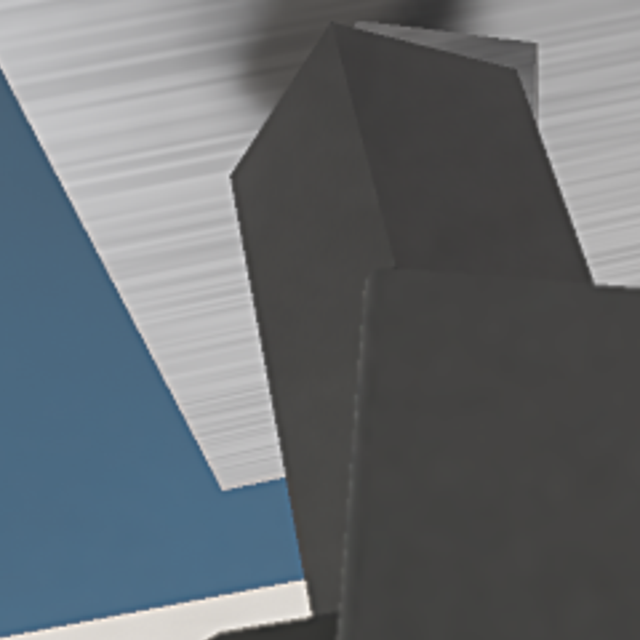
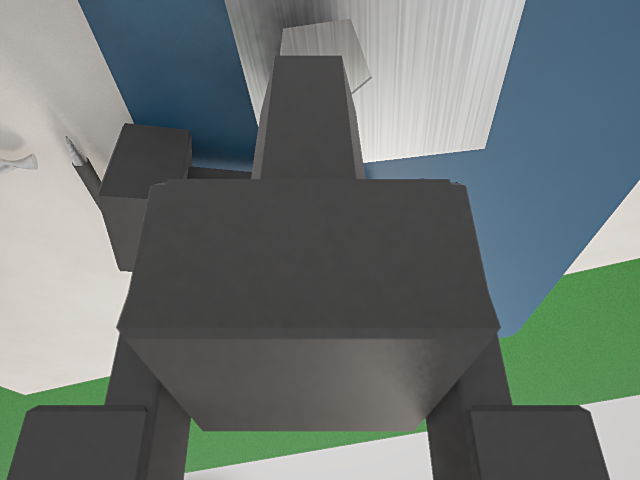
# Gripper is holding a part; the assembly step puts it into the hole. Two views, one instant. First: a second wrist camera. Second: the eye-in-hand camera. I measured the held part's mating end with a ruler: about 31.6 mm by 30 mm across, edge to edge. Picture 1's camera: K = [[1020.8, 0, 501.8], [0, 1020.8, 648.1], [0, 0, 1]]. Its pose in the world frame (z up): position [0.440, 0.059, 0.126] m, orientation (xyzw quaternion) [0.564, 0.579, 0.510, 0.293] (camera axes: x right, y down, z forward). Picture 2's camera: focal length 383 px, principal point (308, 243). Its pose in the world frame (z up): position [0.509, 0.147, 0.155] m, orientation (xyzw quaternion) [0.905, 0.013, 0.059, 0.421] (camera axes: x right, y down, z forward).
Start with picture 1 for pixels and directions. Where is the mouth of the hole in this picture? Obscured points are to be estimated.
(423, 145)
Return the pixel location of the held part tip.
(385, 158)
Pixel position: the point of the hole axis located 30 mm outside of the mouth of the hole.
(482, 349)
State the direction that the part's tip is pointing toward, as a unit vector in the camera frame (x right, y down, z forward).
[-0.24, -0.89, 0.40]
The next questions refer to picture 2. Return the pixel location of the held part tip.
(308, 97)
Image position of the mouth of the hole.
(321, 69)
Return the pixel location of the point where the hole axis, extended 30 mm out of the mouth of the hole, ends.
(326, 123)
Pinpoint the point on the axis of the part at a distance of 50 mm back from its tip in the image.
(308, 209)
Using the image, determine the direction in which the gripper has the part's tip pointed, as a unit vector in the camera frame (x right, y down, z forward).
[0.00, -0.77, 0.63]
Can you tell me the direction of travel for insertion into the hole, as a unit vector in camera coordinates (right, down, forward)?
[-0.02, -0.77, 0.63]
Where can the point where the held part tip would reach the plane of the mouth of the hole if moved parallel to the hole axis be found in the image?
(307, 86)
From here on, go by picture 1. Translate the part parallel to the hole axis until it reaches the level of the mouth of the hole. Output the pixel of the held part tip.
(373, 115)
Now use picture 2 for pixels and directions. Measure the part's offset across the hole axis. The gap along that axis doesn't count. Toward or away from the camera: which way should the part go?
Toward the camera
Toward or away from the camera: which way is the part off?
Away from the camera
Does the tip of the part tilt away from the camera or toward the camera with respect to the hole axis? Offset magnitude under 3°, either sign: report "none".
none
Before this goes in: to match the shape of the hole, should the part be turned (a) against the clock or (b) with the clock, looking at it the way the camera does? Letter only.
a
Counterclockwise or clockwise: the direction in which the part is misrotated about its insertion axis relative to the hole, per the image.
clockwise
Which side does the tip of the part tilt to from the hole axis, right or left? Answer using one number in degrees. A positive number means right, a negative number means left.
1
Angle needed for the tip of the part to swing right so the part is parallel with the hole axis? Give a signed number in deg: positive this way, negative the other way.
-1
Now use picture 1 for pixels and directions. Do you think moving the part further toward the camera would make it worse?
Yes
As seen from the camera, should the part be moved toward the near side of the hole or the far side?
far
